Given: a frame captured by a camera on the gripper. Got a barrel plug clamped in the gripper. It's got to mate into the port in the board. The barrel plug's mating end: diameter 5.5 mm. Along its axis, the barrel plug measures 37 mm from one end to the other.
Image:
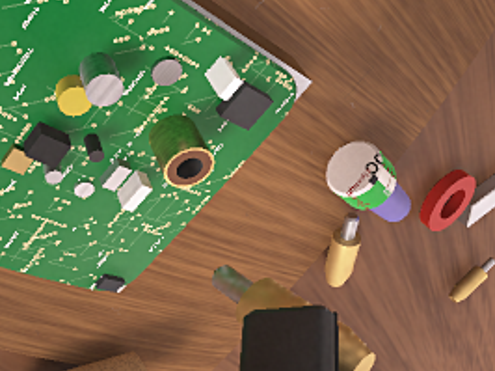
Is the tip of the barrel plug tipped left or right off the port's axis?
left
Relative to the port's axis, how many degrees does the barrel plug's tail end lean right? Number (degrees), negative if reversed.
+21
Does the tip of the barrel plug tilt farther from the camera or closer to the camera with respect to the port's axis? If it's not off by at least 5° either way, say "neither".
farther
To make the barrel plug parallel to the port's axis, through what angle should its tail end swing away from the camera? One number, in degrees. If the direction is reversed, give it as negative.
+7
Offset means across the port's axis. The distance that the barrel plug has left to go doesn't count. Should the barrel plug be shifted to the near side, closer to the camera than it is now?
Yes
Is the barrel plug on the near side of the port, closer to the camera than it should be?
No
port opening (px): x=189, y=168
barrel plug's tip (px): x=219, y=274
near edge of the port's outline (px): x=185, y=159
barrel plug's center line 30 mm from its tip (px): x=332, y=352
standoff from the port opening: 23 mm
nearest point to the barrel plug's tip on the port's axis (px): x=230, y=244
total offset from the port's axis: 10 mm
